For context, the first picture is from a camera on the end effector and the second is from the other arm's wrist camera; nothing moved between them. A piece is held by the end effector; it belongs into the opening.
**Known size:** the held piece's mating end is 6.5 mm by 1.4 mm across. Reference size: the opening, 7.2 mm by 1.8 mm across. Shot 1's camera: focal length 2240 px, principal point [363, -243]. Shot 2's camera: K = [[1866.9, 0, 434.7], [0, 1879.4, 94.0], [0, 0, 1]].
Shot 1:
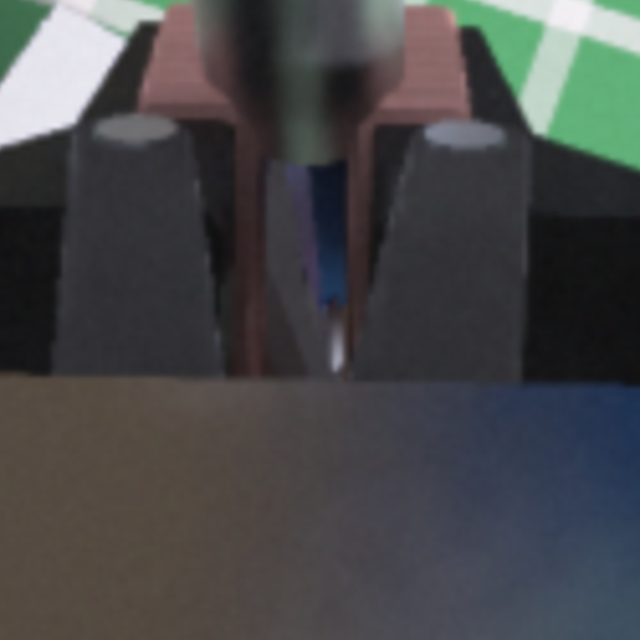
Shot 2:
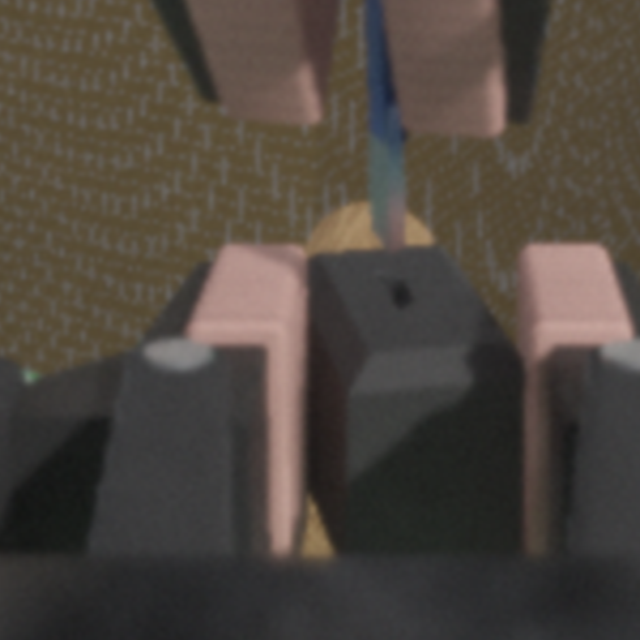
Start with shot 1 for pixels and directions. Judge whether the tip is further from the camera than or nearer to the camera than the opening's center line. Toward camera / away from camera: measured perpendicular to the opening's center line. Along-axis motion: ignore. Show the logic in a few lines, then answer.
Shot 1: tip at [328, 334], opening at [322, 240]
Shot 2: tip at [388, 240], opening at [397, 289]
Let g be the gap along the axis, d the offset away from shot 1's camera, and s the offset to the right in shot 1
s ≈ 0.5 mm
In shot 1 it looks -7.0 mm out along the axis: 0.38 g + 0.93 d = -7.0
In shot 2 it looks 3.7 mm out along the axis: 0.91 g + 0.4 d - 0.05 s = 3.7
Solving: g = 9.0 mm, d = -11.2 mm
Final answer: nearer
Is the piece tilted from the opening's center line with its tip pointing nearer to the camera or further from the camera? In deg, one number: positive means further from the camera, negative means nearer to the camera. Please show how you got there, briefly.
If it were straight, the piece would be seen about 20° from end-on
It's seen about 26° from end-on
Its rear end leans 26 - 20 = 6° further from the camera, so its tip points nearer to the camera
Final answer: -6
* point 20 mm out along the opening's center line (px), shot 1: [323, 138]
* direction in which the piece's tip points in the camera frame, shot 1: [0.03, 0.64, 0.77]
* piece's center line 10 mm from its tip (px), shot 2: [387, 112]
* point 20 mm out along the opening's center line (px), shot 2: [404, 59]
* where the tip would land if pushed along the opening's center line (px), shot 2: [386, 348]
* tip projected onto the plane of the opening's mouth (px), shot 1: [327, 373]
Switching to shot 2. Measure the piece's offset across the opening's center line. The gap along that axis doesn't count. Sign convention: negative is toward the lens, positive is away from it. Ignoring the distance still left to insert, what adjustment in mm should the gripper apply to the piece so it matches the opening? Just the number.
11.2
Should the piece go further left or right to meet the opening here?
right
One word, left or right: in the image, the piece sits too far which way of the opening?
left
